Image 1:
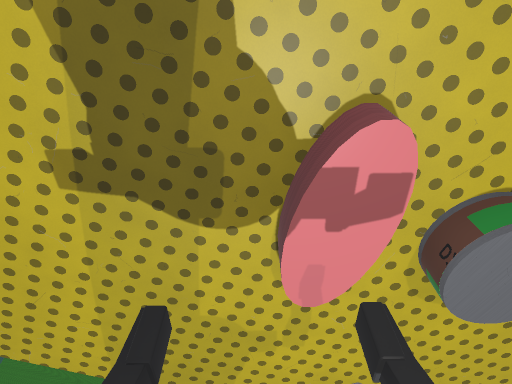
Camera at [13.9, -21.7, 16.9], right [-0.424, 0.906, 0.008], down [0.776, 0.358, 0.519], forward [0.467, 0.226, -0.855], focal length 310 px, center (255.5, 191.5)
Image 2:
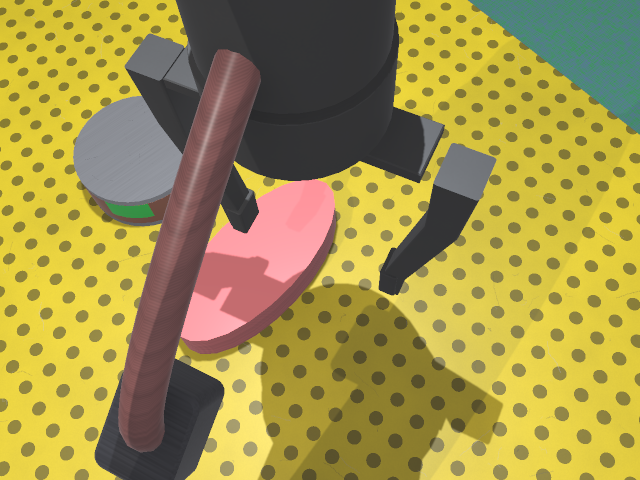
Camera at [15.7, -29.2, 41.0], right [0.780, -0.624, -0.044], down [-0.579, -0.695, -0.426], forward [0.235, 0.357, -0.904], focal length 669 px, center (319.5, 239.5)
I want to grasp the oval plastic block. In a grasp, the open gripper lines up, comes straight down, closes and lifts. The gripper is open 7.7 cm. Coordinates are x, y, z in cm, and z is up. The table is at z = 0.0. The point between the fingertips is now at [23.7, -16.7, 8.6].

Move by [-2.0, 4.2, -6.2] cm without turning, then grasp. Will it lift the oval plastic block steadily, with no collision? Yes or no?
Yes

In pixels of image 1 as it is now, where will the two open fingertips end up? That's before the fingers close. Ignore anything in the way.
[273, 224] and [405, 221]

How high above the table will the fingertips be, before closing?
2.4 cm

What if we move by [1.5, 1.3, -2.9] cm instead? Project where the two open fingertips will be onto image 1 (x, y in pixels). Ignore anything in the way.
[198, 292] and [345, 289]

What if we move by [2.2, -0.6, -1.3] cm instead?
[150, 318] and [312, 315]
